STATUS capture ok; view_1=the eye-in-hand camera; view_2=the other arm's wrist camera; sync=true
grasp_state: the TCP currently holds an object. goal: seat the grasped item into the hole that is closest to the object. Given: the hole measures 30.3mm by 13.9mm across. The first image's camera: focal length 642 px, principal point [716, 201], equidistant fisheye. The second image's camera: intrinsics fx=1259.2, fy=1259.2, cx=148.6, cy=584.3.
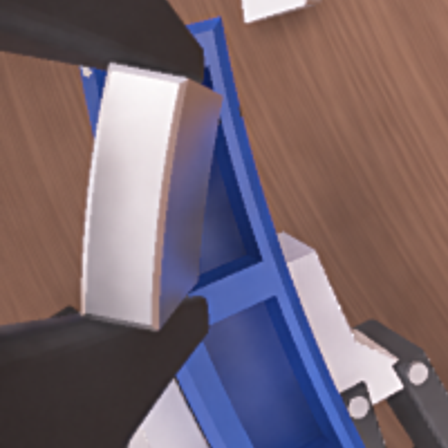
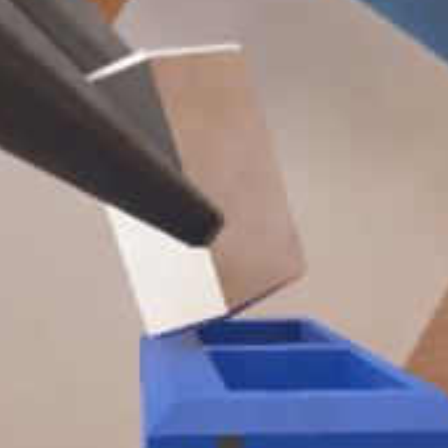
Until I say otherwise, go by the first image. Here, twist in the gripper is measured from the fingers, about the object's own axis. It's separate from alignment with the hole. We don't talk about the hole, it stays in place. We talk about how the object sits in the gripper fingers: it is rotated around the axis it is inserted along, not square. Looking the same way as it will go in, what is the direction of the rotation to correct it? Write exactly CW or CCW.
CCW
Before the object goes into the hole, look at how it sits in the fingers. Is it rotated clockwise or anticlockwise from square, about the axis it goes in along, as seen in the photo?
It's rotated clockwise from square.
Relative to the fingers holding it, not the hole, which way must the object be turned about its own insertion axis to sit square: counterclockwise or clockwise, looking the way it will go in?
Counterclockwise
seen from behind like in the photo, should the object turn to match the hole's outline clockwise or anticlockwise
anticlockwise
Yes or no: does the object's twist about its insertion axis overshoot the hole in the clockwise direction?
Yes
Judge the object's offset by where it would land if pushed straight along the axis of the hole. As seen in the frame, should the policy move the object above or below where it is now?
Above
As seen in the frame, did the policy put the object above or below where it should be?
Below
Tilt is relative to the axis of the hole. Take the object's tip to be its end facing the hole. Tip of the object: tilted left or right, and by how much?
Right by 17°
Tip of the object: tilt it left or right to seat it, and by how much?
Left by 17°
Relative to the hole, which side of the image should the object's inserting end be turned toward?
Left
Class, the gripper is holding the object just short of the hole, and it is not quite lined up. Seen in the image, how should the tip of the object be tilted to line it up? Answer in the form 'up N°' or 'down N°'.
down 5°
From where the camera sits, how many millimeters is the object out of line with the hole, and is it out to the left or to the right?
2.3 mm, to the left
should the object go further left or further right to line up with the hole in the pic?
further right
